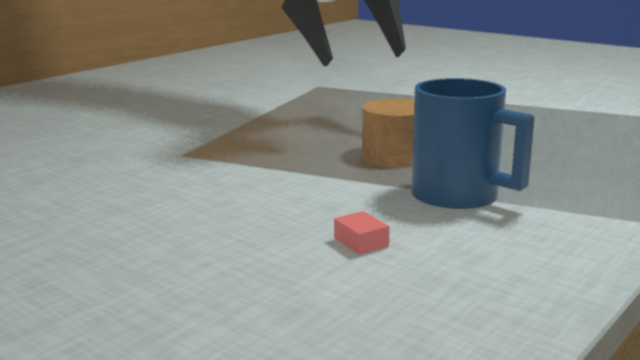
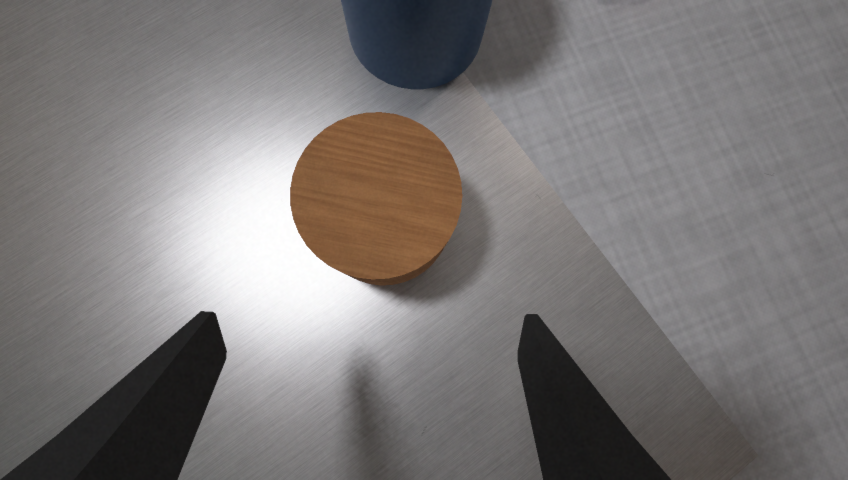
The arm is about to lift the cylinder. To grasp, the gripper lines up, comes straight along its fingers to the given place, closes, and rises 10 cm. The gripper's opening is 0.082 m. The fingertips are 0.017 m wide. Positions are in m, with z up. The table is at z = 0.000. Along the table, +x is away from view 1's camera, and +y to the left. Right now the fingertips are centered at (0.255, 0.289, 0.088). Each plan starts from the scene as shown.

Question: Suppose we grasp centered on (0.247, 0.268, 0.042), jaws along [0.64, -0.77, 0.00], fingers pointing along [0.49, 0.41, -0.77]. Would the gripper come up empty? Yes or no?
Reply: Yes

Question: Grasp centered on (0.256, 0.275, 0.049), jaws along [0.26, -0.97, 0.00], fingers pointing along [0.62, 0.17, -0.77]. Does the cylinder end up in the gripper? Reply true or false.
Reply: false

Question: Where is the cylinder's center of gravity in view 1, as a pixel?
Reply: (396, 131)

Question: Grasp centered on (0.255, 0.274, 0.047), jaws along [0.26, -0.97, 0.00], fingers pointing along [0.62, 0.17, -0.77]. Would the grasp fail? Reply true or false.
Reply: true

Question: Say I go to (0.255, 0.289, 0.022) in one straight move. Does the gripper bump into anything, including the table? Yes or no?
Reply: No

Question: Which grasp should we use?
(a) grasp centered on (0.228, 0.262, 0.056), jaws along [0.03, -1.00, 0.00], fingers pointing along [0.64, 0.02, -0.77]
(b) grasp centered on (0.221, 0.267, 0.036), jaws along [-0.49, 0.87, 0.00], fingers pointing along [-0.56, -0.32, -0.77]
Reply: (b)

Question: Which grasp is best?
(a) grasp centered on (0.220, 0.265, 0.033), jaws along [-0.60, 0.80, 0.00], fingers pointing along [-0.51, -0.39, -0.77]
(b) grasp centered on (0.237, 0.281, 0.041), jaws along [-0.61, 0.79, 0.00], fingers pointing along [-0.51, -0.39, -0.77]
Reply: (a)

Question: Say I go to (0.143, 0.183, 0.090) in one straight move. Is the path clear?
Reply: No

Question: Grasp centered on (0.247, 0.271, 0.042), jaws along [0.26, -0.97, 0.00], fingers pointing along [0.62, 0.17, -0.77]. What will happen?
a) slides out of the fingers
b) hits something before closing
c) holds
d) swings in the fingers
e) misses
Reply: a

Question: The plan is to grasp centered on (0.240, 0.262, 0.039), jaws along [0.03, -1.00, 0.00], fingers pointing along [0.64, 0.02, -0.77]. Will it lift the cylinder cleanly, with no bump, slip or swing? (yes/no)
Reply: yes

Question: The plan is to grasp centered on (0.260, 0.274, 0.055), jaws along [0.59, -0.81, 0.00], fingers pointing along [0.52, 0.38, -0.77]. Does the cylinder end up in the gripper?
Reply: No.

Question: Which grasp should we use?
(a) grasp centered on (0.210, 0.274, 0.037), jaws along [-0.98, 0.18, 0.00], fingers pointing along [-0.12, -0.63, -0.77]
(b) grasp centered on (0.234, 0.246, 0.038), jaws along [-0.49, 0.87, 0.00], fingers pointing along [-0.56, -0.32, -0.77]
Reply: (a)

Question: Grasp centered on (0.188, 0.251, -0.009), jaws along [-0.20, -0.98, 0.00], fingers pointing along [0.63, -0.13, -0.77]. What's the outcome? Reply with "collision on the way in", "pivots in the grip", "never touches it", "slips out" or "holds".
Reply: collision on the way in
